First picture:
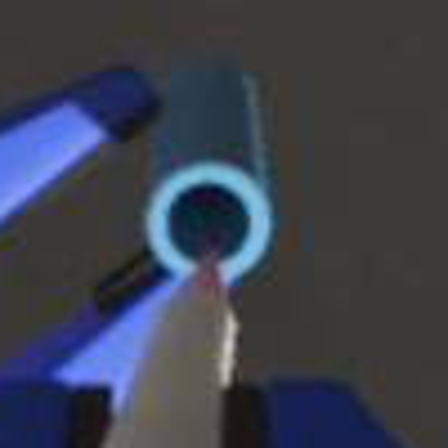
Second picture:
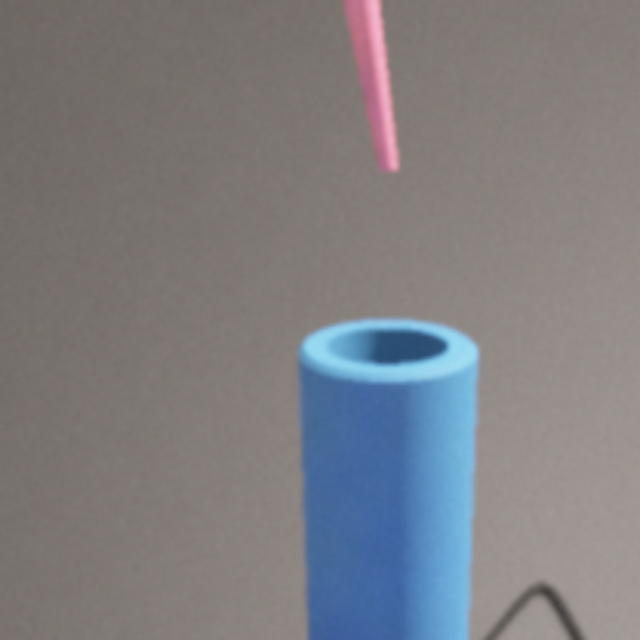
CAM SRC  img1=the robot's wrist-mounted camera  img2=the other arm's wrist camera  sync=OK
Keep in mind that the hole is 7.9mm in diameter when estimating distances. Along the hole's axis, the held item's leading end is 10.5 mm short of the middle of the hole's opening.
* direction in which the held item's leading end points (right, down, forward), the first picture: [0.05, -0.18, 0.98]
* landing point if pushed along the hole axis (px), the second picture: (388, 344)
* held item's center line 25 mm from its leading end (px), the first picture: (203, 290)
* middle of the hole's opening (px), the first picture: (208, 223)
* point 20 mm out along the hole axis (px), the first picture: (209, 290)
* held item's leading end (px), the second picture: (388, 169)
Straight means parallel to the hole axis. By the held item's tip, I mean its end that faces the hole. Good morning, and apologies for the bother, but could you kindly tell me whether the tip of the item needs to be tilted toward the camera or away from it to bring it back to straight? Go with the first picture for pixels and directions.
Toward
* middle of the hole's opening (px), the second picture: (387, 345)
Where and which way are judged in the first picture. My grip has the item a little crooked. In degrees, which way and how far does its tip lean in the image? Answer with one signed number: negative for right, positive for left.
-2°
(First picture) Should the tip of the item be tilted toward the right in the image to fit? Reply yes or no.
no
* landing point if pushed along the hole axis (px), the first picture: (211, 221)
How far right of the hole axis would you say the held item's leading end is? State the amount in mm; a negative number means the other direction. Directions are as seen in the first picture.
0.3
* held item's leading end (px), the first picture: (212, 255)
